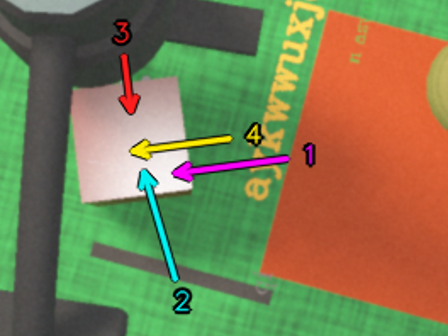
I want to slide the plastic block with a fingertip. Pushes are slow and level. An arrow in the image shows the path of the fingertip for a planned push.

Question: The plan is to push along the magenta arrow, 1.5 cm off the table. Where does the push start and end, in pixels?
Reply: From (286, 158) to (175, 173)

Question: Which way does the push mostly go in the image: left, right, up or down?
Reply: left

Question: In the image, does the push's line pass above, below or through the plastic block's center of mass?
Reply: Below it

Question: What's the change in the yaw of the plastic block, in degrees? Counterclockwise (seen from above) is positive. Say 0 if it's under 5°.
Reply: -20
